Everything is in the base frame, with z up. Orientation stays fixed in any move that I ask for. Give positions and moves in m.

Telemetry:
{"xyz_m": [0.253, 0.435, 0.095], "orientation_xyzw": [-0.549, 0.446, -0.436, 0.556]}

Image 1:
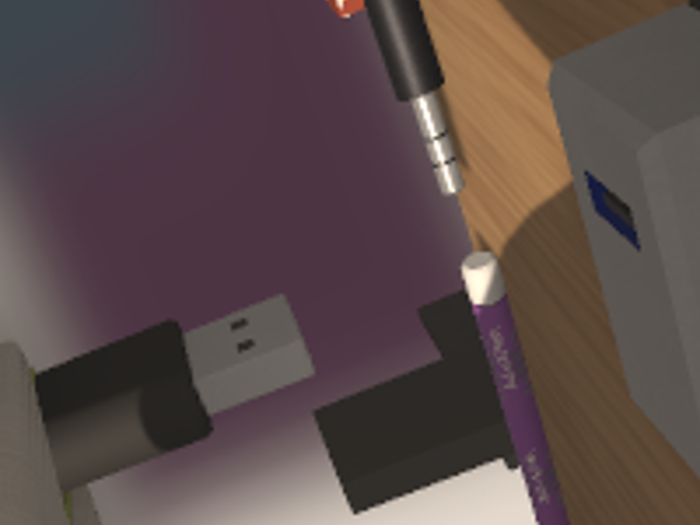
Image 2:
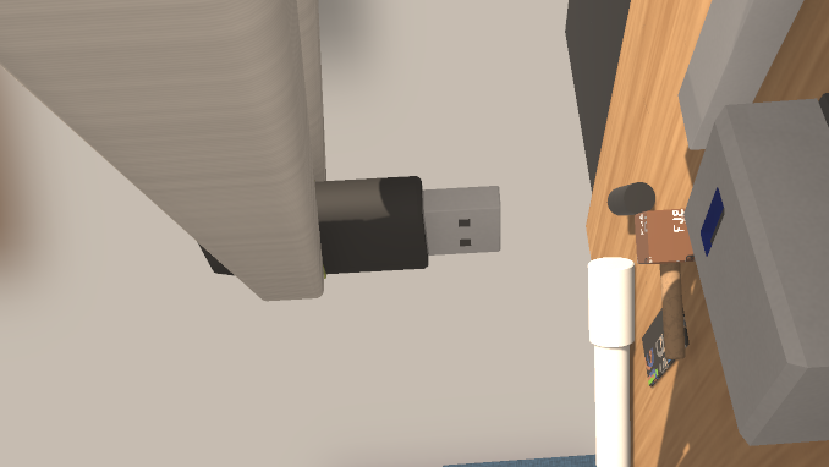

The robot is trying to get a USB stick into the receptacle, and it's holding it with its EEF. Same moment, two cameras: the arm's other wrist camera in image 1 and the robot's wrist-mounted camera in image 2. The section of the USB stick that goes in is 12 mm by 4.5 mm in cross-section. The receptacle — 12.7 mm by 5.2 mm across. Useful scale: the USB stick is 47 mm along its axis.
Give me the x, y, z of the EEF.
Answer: [0.253, 0.435, 0.095]

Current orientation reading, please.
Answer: [-0.549, 0.446, -0.436, 0.556]
